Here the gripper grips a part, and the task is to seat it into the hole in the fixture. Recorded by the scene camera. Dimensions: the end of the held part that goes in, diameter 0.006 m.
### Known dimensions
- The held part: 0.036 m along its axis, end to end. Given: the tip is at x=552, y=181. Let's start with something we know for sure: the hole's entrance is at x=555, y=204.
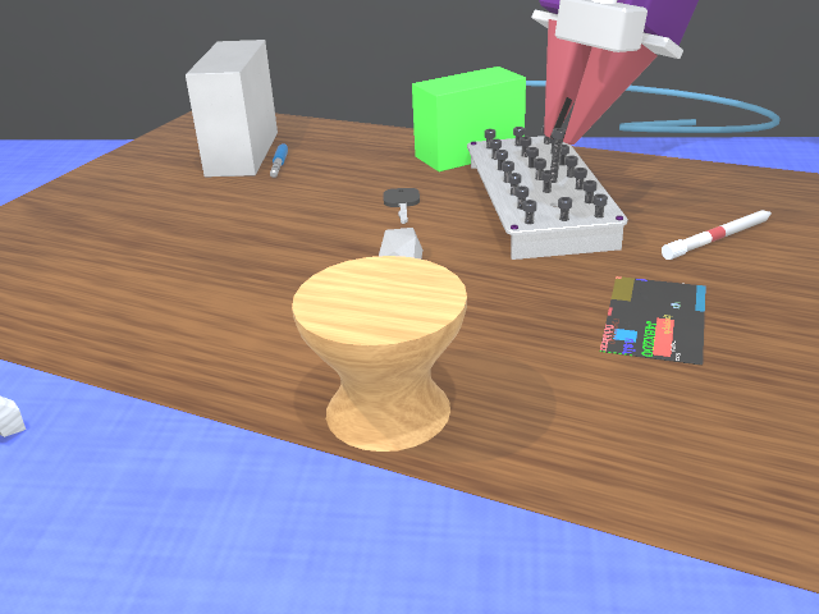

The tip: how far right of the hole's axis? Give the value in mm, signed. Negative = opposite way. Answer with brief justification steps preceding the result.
Tip at x=552, y=181, hole at x=555, y=204
Gap along the axis ≈ 18.2 mm
Pushed straight in, it lands at x=551, y=206
Its miss has a component of 3.6 px left
Scale that way ≈ 1.47 px/mm
Offset = 3.6 / 1.47 = 2.4 mm
Answer: -2.4

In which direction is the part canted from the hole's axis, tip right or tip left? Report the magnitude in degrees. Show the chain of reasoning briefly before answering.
Tip at x=552, y=181
30 mm back along its center line: x=558, y=138
If it were straight, that would be at x=554, y=139
The difference has a component of 4.1 px right
At about 1.54 px/mm, that's 4.1 / 1.54 = 2.7 mm
Its back end leans asin(2.7 / 30) = 5° that way, so its tip points left
Answer: left, 5°

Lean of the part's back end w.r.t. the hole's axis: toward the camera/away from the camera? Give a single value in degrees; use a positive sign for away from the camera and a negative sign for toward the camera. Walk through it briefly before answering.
If it were straight, the part would be seen about 67° from end-on
It's seen about 71° from end-on
Its back end leans 71 - 67 = 4° away from the camera, so its tip points toward the camera
Answer: +4
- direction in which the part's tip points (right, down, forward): [-0.05, 0.88, 0.48]
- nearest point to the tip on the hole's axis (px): x=556, y=180
